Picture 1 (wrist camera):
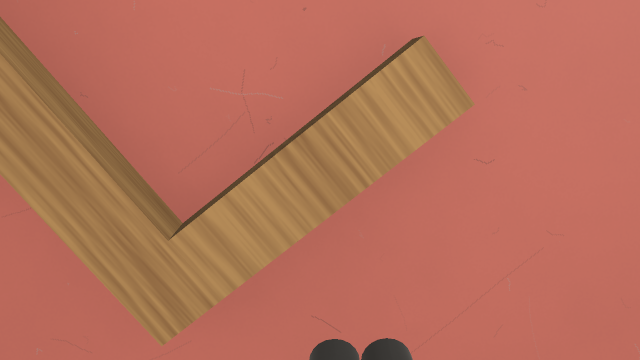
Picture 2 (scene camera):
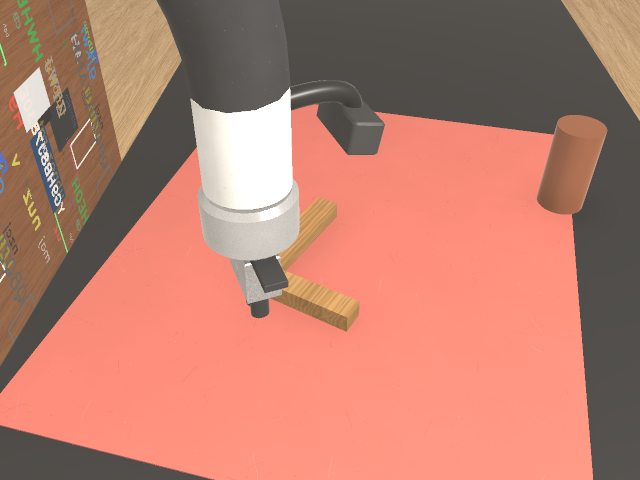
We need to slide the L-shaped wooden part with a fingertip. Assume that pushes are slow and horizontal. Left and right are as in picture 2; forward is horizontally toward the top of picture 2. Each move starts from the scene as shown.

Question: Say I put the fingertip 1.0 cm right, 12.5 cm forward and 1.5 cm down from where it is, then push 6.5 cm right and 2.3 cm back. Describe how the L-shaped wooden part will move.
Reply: It slides, and turns clockwise by about 40° (seen from above).

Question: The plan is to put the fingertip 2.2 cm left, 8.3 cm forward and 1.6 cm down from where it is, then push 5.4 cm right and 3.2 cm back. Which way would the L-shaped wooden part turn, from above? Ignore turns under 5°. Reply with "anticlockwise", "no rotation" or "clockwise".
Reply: anticlockwise
